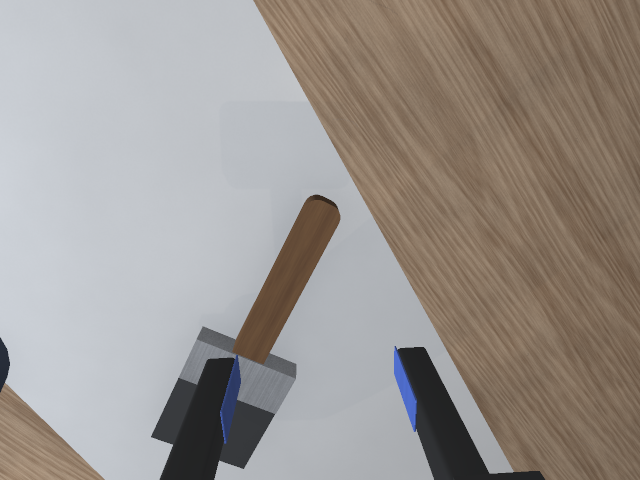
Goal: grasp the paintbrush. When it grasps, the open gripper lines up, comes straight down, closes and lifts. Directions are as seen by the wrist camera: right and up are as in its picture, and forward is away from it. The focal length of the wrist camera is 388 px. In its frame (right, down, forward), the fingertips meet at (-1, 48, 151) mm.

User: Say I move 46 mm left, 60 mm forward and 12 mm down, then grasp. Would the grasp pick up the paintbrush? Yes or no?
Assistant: Yes
